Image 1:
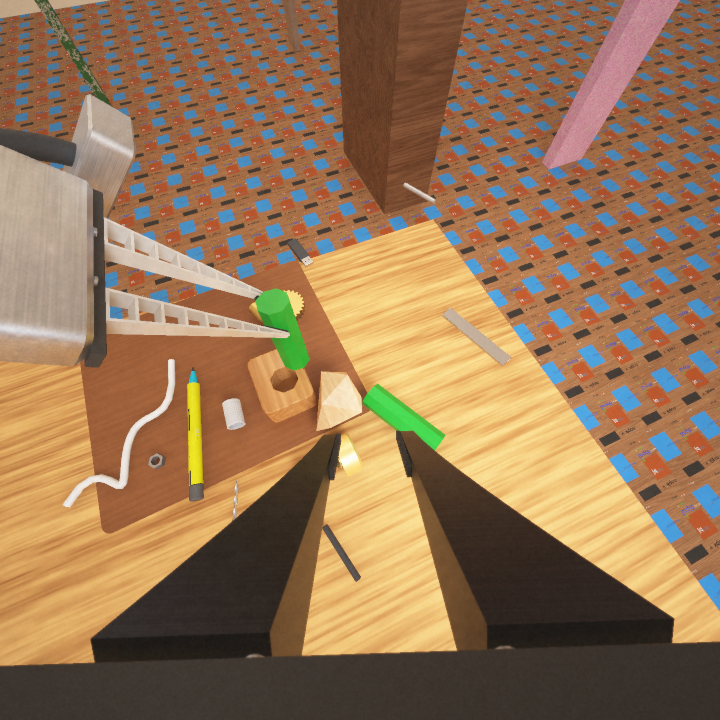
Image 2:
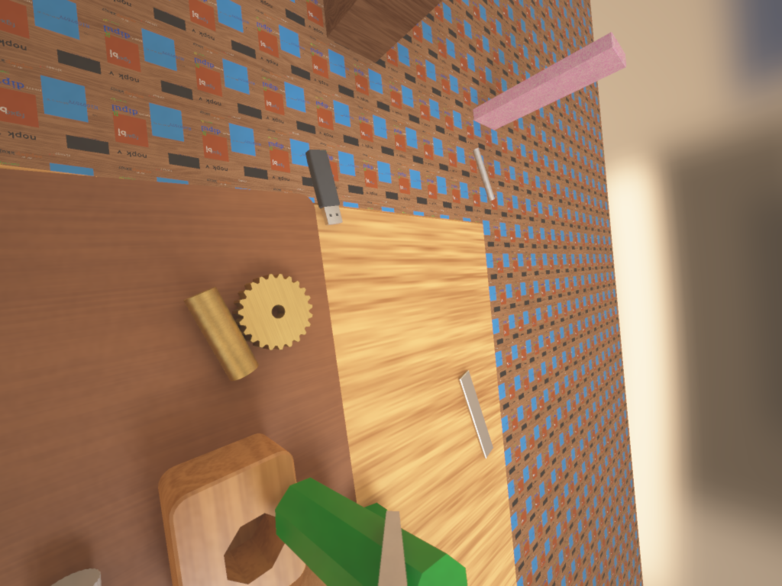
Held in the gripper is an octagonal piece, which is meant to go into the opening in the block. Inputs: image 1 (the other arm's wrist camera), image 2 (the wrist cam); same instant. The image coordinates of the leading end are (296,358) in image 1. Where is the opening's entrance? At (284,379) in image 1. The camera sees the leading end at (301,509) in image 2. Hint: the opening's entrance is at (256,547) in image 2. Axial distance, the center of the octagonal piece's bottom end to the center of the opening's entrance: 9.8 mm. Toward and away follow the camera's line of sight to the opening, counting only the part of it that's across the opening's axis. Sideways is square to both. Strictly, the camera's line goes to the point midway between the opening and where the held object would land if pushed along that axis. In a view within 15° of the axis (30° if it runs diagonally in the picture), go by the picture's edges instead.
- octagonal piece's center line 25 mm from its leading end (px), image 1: (290,345)
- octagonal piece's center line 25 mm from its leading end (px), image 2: (328,529)
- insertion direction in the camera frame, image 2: [-0.66, 0.06, 0.75]
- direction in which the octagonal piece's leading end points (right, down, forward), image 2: [-0.64, 0.17, 0.75]
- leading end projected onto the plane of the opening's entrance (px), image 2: (292,501)
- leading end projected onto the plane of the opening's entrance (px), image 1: (298,363)
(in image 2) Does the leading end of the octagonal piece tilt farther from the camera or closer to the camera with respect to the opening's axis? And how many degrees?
6 degrees farther
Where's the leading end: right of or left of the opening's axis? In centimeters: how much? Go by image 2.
2.24 cm right
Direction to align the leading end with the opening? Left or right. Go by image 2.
left
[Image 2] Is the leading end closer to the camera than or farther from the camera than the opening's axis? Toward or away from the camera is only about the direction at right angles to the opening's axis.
closer
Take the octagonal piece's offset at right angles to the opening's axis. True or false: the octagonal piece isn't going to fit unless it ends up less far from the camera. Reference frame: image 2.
False
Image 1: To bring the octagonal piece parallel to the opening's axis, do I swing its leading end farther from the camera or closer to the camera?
farther
